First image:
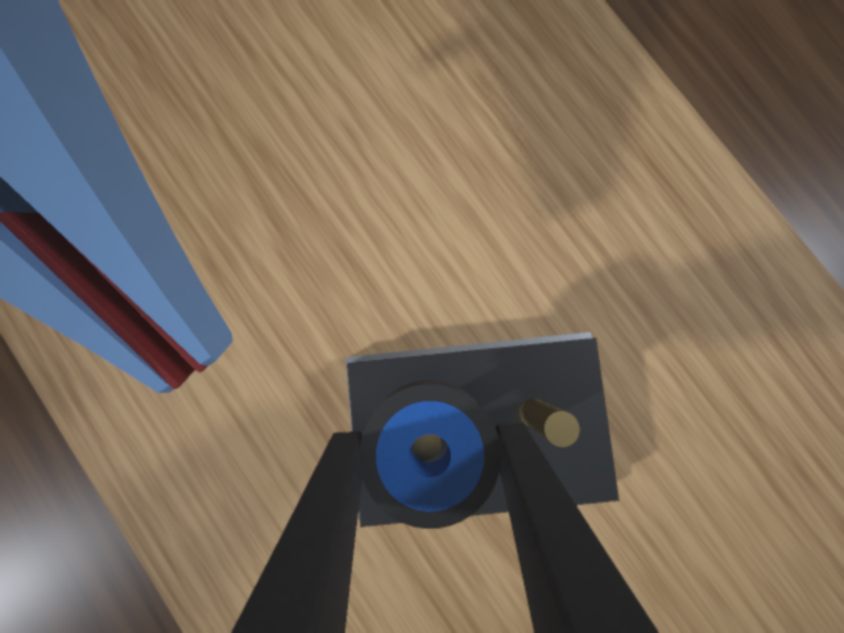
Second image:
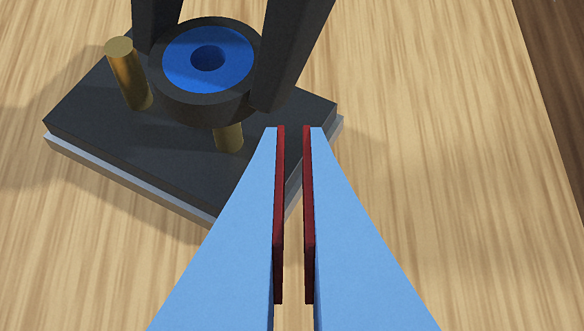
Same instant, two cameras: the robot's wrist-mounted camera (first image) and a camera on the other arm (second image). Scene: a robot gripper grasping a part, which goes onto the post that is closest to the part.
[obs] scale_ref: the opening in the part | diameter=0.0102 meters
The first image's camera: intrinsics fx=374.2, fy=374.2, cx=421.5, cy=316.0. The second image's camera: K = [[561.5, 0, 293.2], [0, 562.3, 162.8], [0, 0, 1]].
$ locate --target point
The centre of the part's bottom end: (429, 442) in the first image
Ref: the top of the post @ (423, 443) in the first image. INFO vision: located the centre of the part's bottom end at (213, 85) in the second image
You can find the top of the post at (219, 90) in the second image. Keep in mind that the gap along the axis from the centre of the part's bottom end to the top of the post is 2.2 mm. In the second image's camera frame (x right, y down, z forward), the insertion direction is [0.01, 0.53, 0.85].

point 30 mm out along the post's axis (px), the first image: (423, 481)
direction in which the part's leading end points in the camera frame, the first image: [0.01, 0.07, 1.00]
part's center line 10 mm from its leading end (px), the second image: (208, 61)
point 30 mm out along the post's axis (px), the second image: (204, 16)
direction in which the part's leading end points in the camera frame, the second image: [0.00, 0.55, 0.84]
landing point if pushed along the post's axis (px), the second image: (214, 89)
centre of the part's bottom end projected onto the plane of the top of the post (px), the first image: (429, 440)

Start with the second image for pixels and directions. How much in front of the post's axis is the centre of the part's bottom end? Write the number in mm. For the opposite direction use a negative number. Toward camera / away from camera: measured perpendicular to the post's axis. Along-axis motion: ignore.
-1

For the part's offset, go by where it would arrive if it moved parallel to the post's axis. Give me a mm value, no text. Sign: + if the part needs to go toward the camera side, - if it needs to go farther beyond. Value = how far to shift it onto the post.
1

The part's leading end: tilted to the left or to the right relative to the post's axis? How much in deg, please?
1° left

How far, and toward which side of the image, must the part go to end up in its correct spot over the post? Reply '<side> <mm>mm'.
right 1mm

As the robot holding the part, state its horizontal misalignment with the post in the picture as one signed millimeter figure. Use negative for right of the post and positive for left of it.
+1 mm
